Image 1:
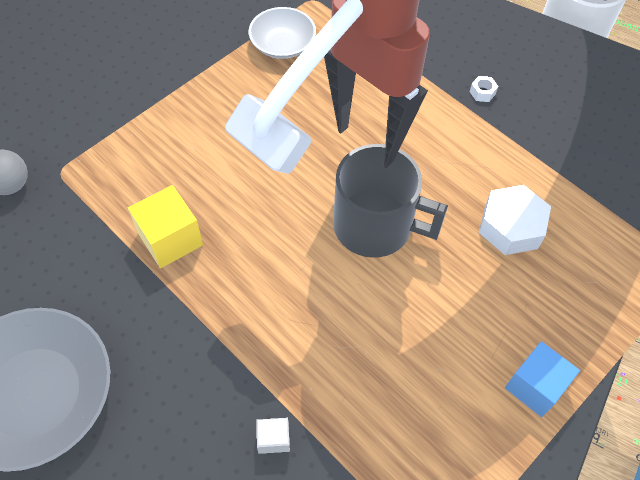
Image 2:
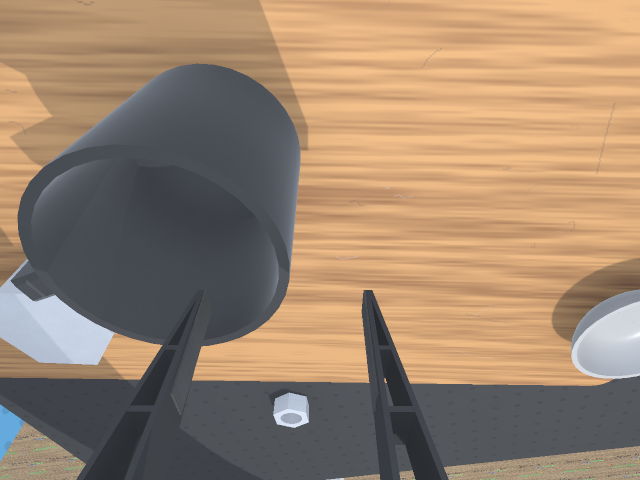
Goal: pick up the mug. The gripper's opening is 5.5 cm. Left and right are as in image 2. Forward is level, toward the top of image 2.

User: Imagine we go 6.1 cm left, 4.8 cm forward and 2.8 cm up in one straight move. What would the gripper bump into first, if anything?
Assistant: Nothing
